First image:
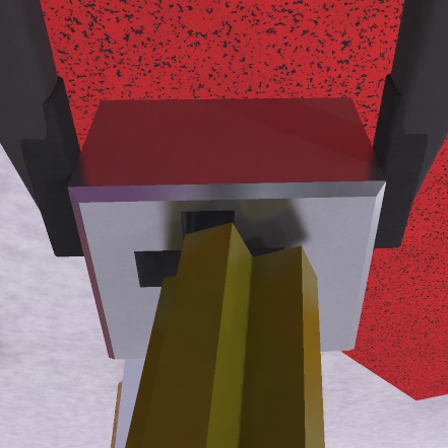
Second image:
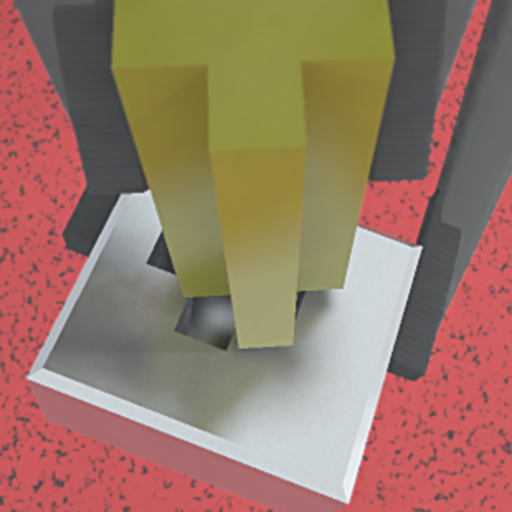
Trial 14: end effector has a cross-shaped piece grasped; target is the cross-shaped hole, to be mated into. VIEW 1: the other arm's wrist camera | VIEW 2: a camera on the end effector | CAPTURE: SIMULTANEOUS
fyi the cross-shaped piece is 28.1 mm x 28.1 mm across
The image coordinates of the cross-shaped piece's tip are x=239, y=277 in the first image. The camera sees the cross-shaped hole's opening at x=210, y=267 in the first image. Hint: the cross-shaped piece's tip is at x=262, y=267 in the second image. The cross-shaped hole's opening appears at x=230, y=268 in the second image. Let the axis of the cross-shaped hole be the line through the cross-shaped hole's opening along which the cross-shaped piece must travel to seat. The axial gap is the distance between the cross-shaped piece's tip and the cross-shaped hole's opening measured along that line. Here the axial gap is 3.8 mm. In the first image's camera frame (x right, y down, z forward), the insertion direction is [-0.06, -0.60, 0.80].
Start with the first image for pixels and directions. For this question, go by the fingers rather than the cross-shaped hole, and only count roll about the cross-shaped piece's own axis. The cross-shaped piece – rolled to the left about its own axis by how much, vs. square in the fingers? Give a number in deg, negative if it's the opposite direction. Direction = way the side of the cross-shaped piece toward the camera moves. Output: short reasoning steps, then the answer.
Across its tip, its midline runs from x=174, y=292 to x=309, y=261
Square in the fingers, that would run from x=174, y=292 to x=309, y=261
So it's rolled about 0°
So: 0
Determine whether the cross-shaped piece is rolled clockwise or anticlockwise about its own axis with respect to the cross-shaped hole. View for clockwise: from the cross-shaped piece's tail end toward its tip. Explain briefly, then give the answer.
Across its tip, its midline runs from x=174, y=292 to x=309, y=261
Matched to the cross-shaped hole, that would run from x=166, y=274 to x=313, y=281
So it's rolled about 23° anticlockwise
So: Anticlockwise
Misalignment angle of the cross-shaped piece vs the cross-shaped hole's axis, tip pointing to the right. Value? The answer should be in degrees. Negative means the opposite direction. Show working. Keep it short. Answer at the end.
Tip at x=239, y=277
30 mm back along its center line: x=225, y=431
If it were straight, that would be at x=245, y=424
The difference has a component of 19.6 px to the left
At about 6.73 px/mm, that's 19.6 / 6.73 = 2.9 mm
Its tail end leans asin(2.9 / 30) = 6° that way, so its tip points to the right
So: 6
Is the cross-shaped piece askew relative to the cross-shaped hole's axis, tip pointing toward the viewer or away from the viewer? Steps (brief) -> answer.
If it were straight, the cross-shaped piece would be seen about 46° from end-on
It's seen about 50° from end-on
Its tail end leans 50 - 46 = 4° away from the viewer, so its tip points toward the viewer
So: Toward
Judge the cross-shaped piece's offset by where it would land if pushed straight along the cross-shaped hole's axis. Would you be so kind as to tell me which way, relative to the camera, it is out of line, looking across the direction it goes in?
Toward the camera
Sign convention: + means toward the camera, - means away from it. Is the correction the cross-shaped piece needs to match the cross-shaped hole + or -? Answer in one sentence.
The correction is -.
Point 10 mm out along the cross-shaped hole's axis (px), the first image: x=209, y=306
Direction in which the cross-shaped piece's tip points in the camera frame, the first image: [0.04, -0.66, 0.75]
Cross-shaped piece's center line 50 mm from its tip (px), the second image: x=257, y=143
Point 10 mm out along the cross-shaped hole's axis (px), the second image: x=234, y=247
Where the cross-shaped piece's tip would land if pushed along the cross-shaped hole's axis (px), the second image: x=260, y=275
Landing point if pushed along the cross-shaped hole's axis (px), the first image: x=239, y=264
